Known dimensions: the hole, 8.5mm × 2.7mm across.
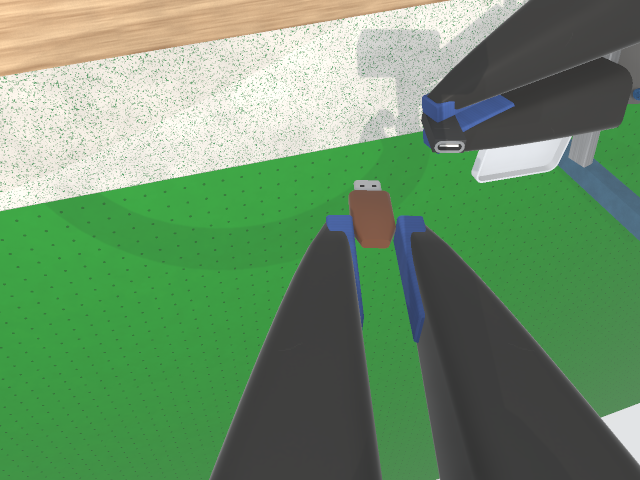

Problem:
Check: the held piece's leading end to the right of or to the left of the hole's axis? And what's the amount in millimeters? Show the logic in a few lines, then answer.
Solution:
Tip at (366, 183), hole at (449, 147)
Gap along the axis ≈ 24.8 mm
Pushed straight in, it lands at (360, 142)
Its miss has a component of 84.7 px to the left
Scale that way ≈ 2.93 px/mm
Offset = 84.7 / 2.93 = 28.9 mm
=> Left, 28.9 mm
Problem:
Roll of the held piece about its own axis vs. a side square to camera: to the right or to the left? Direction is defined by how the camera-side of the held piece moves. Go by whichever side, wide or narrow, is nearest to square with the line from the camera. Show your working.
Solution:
Across its tip, its midline runs from (353, 182) to (380, 183)
Square to the camera, that would run from (353, 185) to (380, 181)
So it's rolled about 12° to the right
=> Right
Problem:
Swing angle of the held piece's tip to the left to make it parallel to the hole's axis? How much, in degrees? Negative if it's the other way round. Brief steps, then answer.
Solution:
Tip at (366, 183)
20 mm back along its center line: (372, 224)
If it were straight, that would be at (373, 223)
The difference has a component of 0.9 px to the left
At about 3.55 px/mm, that's 0.9 / 3.55 = 0.3 mm
Its back end leans asin(0.3 / 20) = 1° that way, so its tip points to the right
=> 1
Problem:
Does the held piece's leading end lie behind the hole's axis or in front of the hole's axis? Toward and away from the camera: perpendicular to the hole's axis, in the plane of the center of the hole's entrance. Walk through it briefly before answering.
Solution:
Tip at (366, 183), hole at (449, 147)
Gap along the axis ≈ 24.8 mm
Pushed straight in, it lands at (360, 142)
Its miss has a component of 31.7 px toward the viewer
Scale that way ≈ 2.44 px/mm
Offset = 31.7 / 2.44 = 13.0 mm
=> In front
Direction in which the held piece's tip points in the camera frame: [-0.02, -0.65, 0.76]
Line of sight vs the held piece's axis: 36°
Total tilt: 1°
